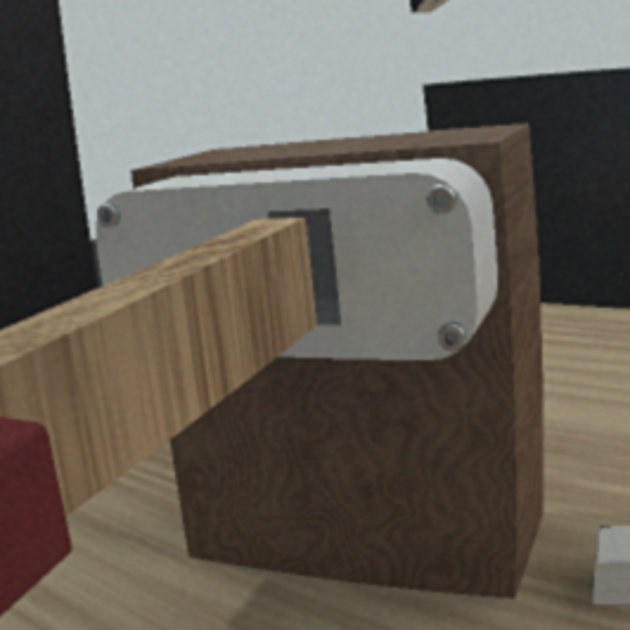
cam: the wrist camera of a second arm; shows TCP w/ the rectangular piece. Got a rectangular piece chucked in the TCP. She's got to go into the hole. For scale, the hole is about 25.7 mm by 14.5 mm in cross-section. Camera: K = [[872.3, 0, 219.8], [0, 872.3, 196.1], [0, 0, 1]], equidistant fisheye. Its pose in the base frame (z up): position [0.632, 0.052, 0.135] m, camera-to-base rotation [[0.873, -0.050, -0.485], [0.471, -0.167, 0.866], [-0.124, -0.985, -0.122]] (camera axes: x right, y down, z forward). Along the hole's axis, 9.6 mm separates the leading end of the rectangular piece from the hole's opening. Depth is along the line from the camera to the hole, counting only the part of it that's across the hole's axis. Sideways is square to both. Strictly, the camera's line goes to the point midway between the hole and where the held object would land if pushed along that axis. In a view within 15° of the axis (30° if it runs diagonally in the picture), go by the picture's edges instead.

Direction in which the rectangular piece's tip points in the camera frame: [0.47, -0.17, 0.87]
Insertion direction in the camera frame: [0.47, -0.17, 0.87]
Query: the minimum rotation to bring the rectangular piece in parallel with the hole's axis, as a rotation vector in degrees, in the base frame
[0, 0, 0]
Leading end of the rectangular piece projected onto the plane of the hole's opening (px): [303, 261]
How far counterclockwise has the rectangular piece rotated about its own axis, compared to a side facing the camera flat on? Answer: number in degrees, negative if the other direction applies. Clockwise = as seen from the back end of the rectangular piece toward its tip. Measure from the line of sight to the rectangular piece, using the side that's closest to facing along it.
-27
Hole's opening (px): [304, 268]
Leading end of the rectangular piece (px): [285, 272]
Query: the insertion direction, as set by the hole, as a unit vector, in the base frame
[0.00, 1.00, 0.00]
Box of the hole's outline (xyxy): [267, 208, 341, 326]
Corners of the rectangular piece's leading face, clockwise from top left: [254, 219], [305, 217], [316, 325], [267, 324]
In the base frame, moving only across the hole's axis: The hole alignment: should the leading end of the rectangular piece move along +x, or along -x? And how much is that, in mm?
0.0 mm
